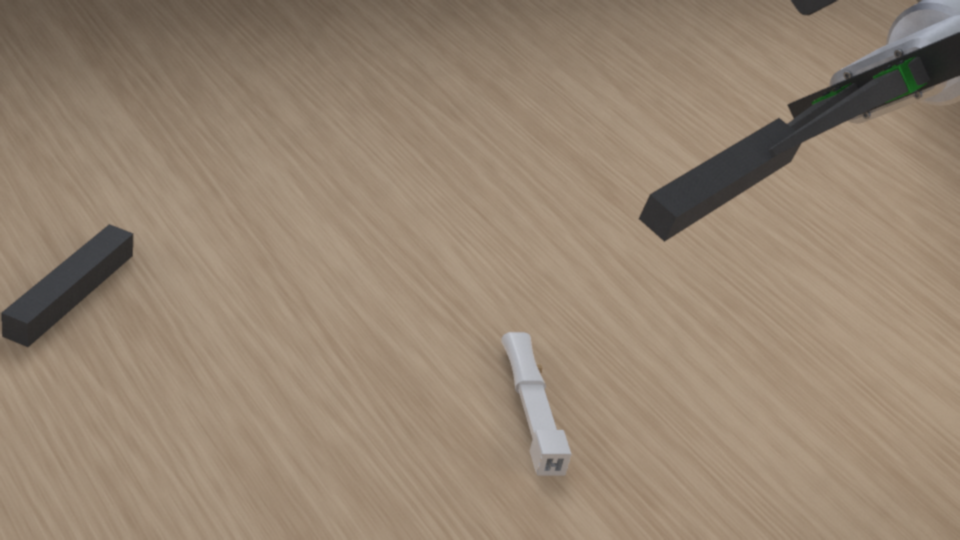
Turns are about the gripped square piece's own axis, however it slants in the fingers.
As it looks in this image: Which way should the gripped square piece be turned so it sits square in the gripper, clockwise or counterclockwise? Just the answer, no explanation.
clockwise
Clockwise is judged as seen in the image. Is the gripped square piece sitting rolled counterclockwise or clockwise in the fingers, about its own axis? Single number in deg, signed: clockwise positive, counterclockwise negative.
-32
